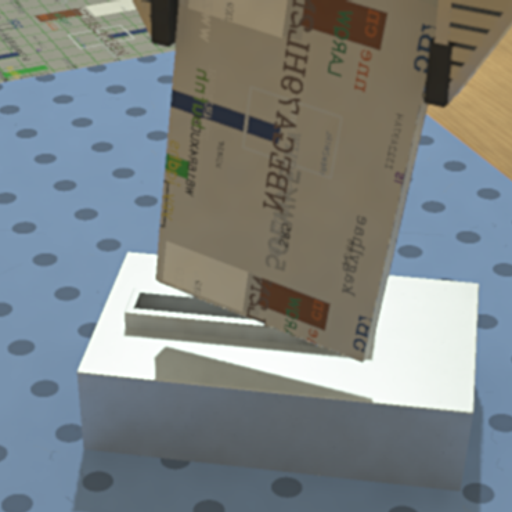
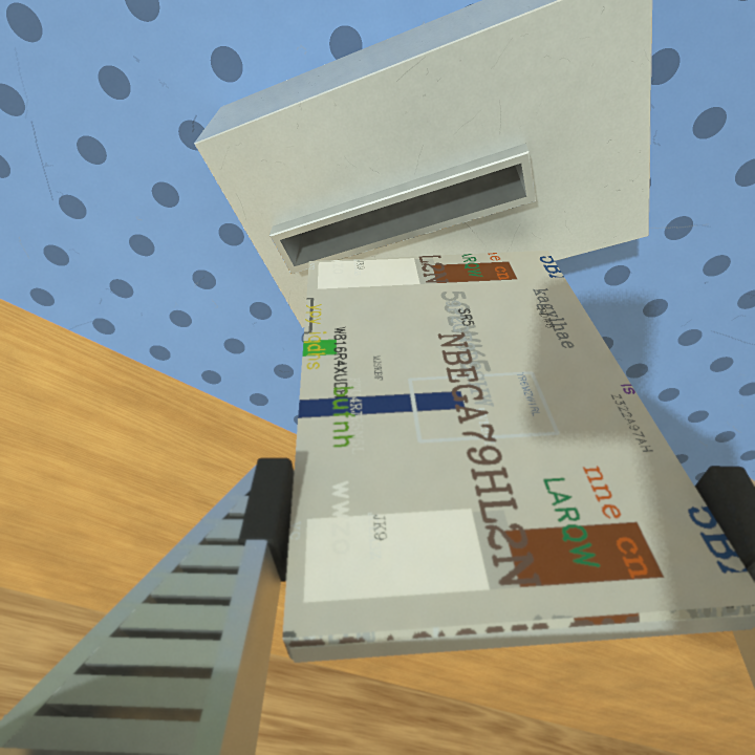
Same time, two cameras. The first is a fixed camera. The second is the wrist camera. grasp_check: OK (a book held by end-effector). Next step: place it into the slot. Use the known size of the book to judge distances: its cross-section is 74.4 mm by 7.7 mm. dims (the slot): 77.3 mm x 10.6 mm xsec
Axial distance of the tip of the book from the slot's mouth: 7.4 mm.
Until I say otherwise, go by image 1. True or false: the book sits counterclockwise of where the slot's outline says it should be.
False.
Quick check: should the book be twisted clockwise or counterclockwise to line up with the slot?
counterclockwise
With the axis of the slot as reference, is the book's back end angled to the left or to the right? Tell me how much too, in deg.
6° right
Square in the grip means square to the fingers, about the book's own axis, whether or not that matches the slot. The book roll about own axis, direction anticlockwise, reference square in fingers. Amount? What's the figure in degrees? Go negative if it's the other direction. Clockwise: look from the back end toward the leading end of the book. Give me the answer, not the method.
0
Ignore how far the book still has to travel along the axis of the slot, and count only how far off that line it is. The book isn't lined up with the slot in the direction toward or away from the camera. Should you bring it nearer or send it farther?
Farther
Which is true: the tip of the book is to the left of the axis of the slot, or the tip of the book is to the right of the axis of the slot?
right
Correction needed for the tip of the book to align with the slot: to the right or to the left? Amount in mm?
3.5 mm left
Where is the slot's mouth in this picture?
(249, 311)
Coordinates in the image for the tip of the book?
(260, 317)
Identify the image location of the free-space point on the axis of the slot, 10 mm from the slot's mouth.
(250, 285)
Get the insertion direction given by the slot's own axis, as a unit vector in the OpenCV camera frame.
[0.01, 0.75, 0.67]
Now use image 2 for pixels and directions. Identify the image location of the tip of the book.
(428, 264)
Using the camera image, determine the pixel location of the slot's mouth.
(398, 219)
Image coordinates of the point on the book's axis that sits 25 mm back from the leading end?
(440, 310)
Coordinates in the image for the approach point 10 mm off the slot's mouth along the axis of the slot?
(397, 235)
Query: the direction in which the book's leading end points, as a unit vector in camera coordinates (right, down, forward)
[-0.06, -0.67, 0.74]
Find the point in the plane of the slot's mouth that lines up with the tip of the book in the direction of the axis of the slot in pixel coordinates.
(427, 252)
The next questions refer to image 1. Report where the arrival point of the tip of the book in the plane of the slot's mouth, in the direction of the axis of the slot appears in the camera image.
(260, 336)
